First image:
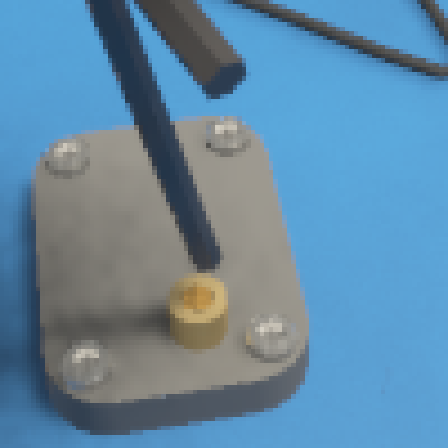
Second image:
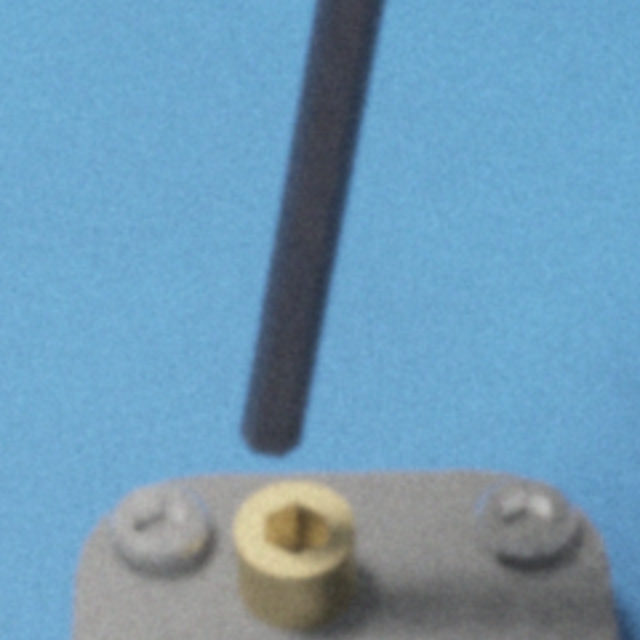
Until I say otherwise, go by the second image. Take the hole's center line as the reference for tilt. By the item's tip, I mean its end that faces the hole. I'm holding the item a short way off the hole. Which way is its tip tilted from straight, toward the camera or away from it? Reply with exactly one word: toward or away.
toward

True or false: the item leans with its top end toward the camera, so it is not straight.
False

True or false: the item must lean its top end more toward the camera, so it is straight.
True

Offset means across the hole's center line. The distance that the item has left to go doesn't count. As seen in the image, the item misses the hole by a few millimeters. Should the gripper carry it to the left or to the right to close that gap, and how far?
To the right, 1.4 mm

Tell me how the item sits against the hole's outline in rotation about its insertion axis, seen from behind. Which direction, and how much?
Counterclockwise, 23 degrees

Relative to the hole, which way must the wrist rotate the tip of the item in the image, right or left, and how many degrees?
Right, 10 degrees

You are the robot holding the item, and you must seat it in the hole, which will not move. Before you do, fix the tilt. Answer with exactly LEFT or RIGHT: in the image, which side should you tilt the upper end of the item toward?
LEFT
